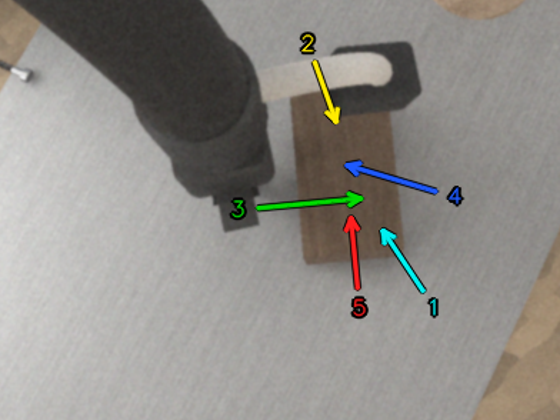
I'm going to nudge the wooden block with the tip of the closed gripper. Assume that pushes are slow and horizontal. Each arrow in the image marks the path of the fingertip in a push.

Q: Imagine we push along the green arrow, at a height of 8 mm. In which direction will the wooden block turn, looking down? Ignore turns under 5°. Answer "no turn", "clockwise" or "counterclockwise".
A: counterclockwise
